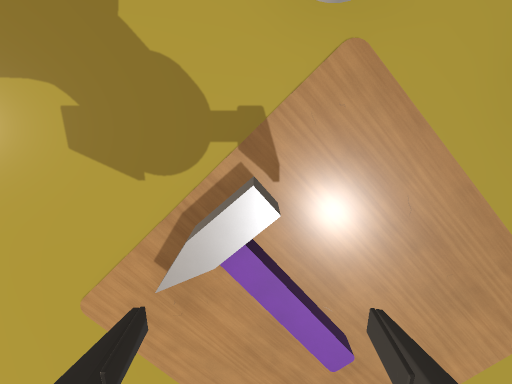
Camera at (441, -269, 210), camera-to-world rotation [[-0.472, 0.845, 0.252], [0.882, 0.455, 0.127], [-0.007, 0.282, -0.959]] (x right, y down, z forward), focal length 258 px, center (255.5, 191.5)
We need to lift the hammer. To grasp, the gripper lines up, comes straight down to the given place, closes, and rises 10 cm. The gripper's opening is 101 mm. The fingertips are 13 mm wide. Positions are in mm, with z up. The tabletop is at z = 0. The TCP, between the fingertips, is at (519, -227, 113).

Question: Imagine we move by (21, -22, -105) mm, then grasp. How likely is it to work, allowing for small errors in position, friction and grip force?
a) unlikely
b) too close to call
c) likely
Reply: b

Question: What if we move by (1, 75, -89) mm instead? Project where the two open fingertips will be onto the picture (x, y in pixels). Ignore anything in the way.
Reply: (275, 273) and (398, 274)

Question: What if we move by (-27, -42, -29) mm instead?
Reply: (113, 206) and (307, 207)

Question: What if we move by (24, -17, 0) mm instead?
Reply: (96, 340) and (309, 342)

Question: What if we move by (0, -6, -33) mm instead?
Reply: (160, 270) and (335, 271)

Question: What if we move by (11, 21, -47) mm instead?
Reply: (200, 288) and (354, 289)

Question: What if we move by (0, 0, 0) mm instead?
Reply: (148, 318) and (368, 320)

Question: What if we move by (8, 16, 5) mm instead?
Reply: (167, 353) and (390, 355)

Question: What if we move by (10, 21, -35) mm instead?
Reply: (196, 300) and (363, 302)
